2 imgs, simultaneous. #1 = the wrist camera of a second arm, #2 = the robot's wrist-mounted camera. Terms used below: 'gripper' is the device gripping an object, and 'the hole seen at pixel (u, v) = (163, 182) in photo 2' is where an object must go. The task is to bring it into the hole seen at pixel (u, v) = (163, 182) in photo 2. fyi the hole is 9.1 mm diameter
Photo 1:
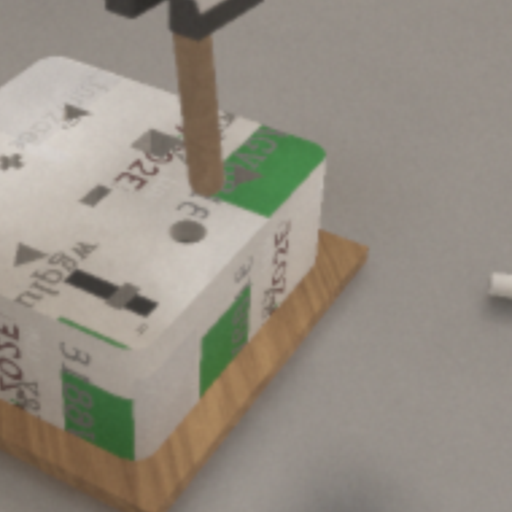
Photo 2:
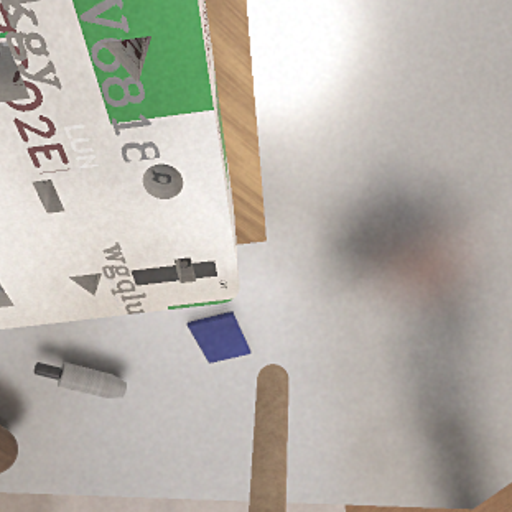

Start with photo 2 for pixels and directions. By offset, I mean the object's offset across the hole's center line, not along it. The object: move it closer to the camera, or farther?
Closer
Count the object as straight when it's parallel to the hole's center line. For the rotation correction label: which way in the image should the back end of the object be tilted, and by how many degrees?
Right, 7°
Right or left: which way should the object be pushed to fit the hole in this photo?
It should be pushed to the left.
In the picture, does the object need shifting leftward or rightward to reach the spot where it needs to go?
It needs shifting leftward.
